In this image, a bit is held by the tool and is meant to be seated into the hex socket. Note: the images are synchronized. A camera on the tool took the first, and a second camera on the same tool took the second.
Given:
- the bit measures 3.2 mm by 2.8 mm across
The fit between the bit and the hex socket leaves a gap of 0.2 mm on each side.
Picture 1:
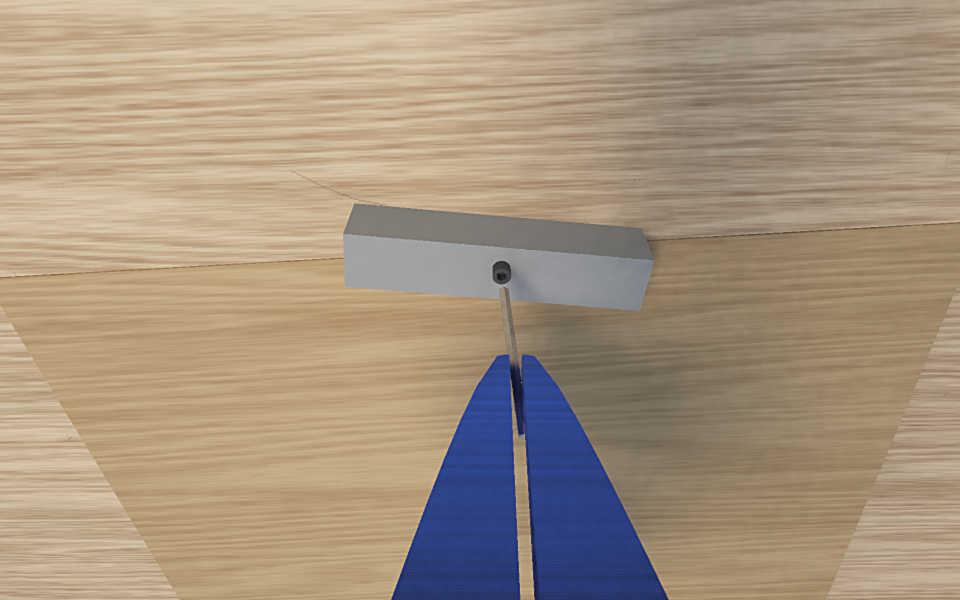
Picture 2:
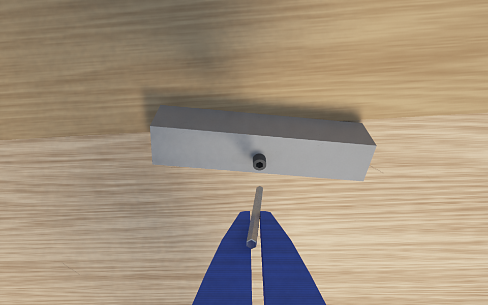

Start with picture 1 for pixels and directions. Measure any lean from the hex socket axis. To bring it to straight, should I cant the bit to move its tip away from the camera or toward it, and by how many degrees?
Tip away from the camera, 20°
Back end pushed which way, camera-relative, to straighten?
Toward the camera.
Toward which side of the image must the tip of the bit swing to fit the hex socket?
Right
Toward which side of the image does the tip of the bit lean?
Left
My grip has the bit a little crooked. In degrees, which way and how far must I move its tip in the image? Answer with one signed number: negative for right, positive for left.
-5°
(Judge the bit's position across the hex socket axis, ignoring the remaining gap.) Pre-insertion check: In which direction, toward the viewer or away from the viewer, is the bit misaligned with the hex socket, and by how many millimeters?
Toward the viewer, 3.6 mm
